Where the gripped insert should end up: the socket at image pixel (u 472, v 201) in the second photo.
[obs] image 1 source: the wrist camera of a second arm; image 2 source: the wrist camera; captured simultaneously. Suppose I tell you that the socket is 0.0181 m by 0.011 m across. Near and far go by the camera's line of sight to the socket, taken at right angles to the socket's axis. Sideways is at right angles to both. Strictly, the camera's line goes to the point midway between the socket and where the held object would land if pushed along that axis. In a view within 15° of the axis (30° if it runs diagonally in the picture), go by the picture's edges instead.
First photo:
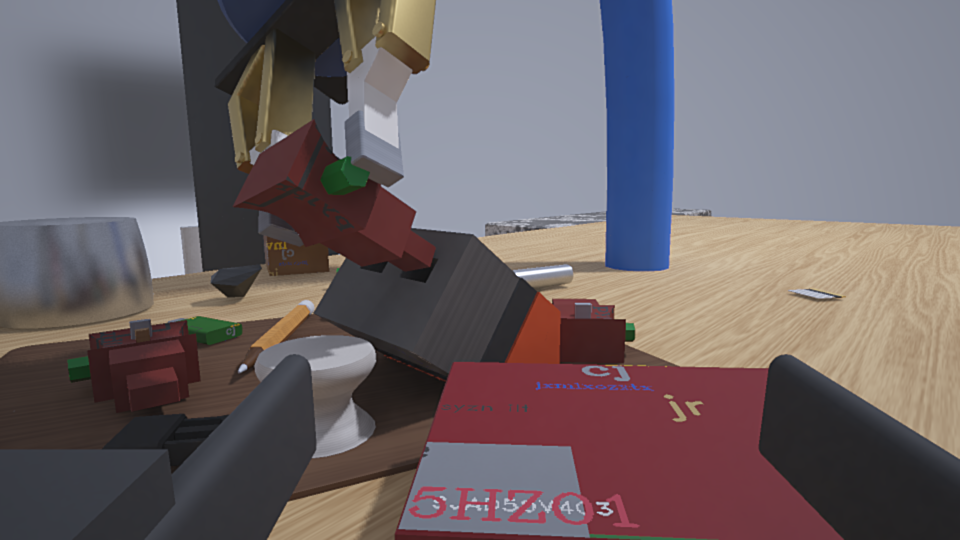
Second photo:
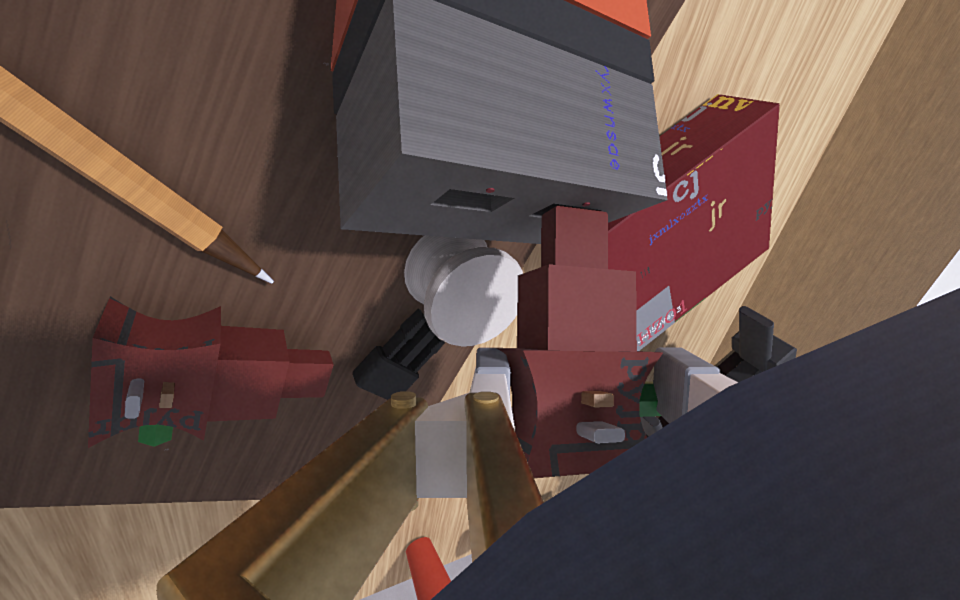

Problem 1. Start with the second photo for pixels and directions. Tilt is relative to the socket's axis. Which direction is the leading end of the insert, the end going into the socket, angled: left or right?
right
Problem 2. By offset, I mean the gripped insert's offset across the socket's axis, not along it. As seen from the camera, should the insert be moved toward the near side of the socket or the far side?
near
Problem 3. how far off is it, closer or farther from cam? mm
farther, 16.5 mm
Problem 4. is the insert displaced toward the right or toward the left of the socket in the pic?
toward the right
